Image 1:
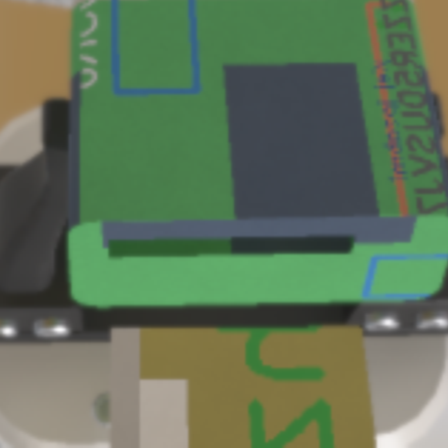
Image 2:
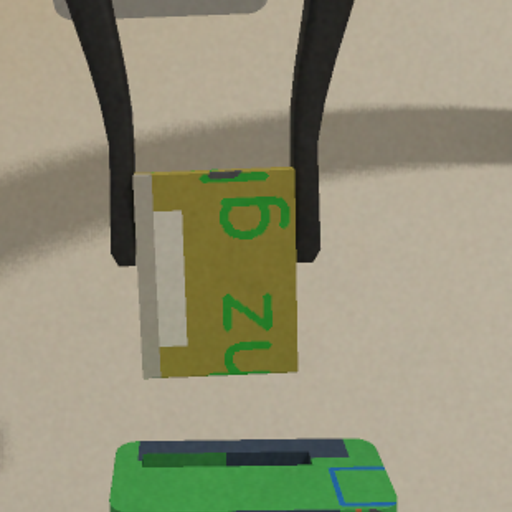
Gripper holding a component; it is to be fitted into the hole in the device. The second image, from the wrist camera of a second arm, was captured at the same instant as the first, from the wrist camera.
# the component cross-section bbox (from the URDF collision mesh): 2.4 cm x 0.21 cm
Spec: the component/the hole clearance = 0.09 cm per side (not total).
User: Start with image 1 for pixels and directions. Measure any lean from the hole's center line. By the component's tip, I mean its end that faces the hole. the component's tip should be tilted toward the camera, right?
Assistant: yes

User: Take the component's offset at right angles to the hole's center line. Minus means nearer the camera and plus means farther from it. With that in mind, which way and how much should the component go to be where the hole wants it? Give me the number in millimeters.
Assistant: +5.4 mm

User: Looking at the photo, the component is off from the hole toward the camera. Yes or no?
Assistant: Yes
